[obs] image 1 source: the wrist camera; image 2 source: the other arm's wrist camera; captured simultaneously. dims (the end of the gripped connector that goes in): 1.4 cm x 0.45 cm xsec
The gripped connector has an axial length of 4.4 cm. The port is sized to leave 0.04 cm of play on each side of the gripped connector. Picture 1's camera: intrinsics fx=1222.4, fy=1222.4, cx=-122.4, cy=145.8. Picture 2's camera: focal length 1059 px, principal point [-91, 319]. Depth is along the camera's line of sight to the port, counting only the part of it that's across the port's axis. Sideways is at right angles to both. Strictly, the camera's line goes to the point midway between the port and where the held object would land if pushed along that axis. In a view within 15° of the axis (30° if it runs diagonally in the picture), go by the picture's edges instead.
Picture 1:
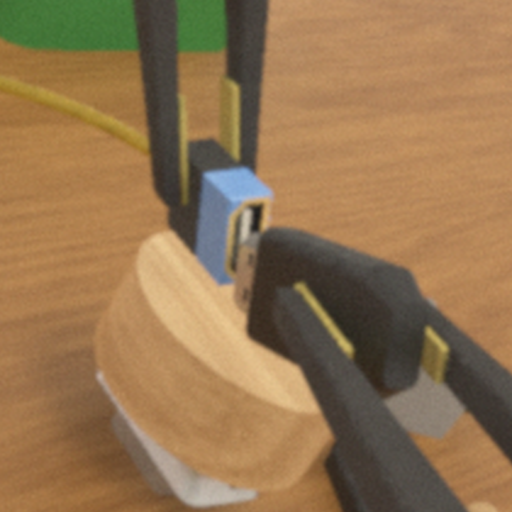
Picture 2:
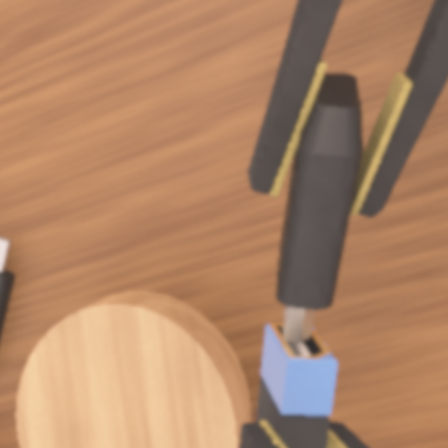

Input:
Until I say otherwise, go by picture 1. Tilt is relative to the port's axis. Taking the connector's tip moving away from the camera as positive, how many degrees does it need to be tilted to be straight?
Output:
-12°
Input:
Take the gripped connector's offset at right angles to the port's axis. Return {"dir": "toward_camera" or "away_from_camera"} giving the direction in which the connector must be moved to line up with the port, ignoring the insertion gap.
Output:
{"dir": "toward_camera"}
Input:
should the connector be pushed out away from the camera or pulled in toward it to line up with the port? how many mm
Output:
pulled in toward the camera, 3.5 mm
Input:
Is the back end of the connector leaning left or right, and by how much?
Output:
Right, 12°
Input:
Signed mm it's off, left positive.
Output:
3.4 mm
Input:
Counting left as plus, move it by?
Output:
-3.4 mm
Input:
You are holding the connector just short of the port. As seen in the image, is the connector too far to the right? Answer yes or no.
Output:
No
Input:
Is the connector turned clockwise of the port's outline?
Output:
Yes.
